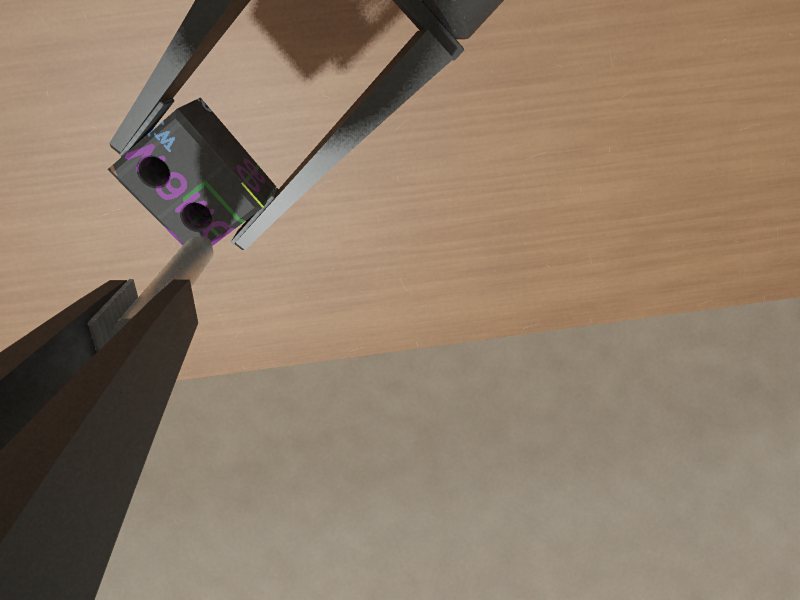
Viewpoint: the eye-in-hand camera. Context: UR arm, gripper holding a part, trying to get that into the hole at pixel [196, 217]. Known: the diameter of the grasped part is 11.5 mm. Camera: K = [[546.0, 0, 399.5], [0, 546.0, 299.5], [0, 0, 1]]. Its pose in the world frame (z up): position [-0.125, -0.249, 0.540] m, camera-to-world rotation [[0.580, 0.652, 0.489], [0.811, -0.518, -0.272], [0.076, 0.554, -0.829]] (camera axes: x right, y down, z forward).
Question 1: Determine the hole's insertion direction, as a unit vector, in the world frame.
[0.11, -0.01, -0.99]

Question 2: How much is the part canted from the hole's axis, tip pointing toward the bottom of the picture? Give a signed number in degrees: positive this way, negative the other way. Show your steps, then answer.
Tip at (203, 243)
30 mm back along its center line: (179, 275)
If it were straight, that would be at (179, 275)
The difference has a component of 0.0 px toward the top of the picture
At about 2.56 px/mm, that's 0.0 / 2.56 = 0.0 mm
Its tail end leans asin(0.0 / 30) = 0° that way
Answer: 0

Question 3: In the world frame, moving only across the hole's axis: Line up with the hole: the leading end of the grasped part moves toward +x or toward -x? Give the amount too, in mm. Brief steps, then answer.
Move to the right ≈ -2.7 mm, along [0.58, 0.81, 0.05]
Move toward the bottom of the picture ≈ -9.8 mm, along [0.80, -0.58, 0.10]
x: -2.7 × 0.58 + -9.8 × 0.8 = -9.4 mm
Answer: 9.4 mm -x

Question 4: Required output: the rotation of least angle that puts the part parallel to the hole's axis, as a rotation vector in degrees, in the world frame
[0, 0, 0]

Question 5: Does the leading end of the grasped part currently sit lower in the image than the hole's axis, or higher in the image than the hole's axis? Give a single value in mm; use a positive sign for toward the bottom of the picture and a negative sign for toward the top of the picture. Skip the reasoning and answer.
9.8

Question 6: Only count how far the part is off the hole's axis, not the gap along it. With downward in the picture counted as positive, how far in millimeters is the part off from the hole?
+9.8 mm

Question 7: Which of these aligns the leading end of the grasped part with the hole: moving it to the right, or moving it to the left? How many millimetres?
2.7 mm left

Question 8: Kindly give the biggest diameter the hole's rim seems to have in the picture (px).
31

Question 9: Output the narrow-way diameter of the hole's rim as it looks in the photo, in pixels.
26

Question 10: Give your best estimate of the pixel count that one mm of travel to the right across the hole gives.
2.5

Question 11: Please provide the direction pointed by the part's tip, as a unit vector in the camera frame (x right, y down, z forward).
[-0.02, -0.47, 0.88]

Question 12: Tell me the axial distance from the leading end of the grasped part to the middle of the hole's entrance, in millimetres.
4.7

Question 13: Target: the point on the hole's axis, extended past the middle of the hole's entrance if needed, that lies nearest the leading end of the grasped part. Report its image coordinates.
(192, 221)

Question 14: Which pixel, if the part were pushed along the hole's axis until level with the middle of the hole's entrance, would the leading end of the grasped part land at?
(207, 239)
